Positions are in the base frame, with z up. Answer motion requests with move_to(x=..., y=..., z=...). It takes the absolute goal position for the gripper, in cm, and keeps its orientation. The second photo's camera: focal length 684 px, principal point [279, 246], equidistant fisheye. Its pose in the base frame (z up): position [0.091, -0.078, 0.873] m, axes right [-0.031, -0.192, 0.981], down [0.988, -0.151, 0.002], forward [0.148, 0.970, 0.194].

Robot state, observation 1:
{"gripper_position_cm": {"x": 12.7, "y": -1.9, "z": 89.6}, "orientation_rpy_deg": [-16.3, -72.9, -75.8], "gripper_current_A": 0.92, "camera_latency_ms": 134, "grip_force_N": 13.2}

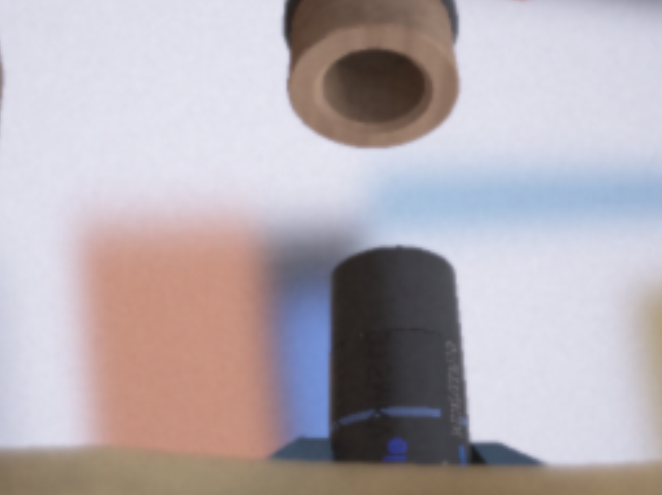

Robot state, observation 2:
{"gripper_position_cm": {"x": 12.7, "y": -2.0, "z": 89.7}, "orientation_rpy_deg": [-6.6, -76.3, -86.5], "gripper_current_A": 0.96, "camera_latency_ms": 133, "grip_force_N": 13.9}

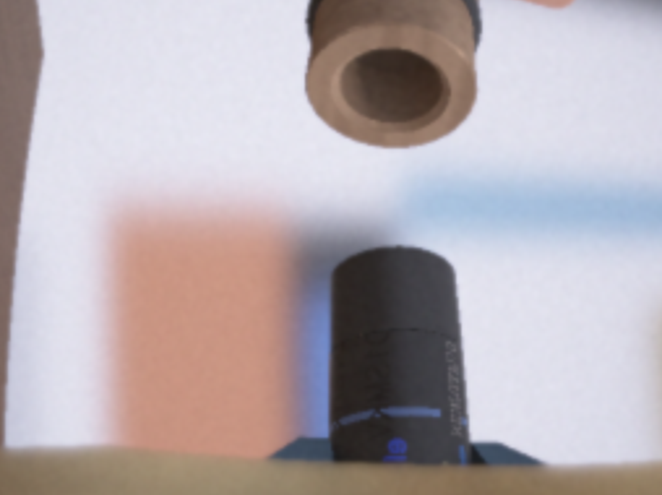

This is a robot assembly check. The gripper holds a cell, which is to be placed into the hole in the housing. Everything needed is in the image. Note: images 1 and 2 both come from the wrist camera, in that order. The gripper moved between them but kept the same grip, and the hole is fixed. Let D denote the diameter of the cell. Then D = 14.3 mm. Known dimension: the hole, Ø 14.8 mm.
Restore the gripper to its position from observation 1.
move_to(x=12.7, y=-1.9, z=89.6)
